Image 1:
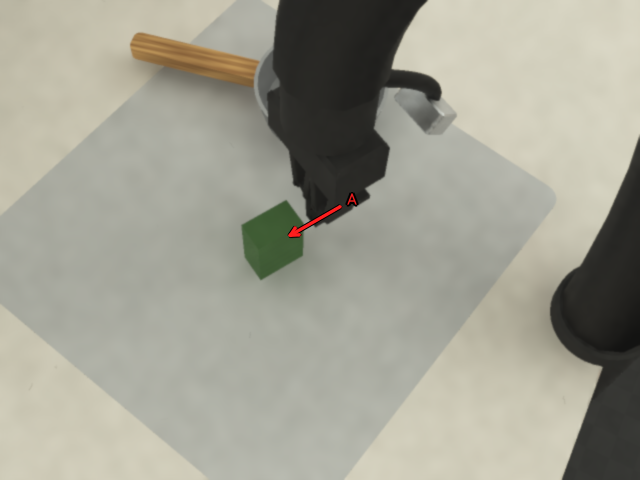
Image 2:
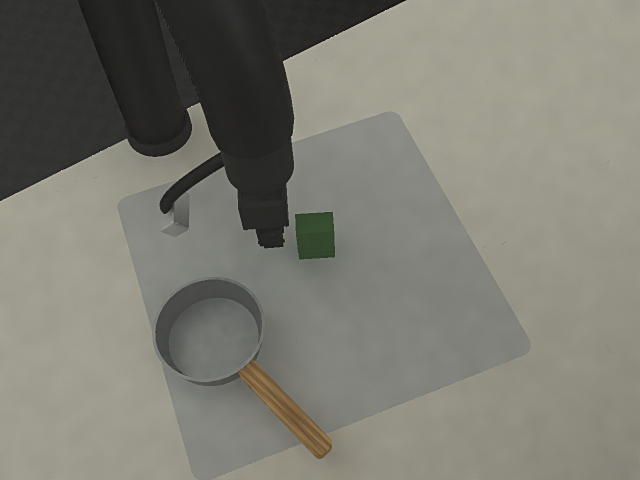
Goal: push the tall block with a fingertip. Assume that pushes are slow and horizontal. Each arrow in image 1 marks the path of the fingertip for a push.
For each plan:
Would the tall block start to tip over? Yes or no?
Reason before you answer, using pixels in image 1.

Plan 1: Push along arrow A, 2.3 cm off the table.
Center of mass: (273, 240)
Path: (340, 206) to (290, 235)
The push is 2.3 cm up, and the edge of the base is 2.2 cm past the center of mass.
Tipping takes table friction over about 1.0, and most tables have less.
Answer: No
